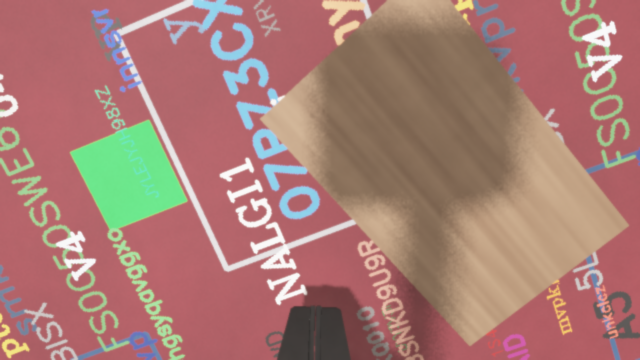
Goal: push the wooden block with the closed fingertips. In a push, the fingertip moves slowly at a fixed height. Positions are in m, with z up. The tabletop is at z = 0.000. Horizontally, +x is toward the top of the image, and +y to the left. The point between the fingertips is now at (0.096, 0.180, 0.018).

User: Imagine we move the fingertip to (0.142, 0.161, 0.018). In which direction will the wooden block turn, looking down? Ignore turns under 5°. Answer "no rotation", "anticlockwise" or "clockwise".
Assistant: clockwise

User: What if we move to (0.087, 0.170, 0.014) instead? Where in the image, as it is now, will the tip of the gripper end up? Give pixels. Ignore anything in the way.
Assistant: (346, 331)

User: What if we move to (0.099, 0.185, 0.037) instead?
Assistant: (295, 336)

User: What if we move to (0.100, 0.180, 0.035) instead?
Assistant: (314, 328)
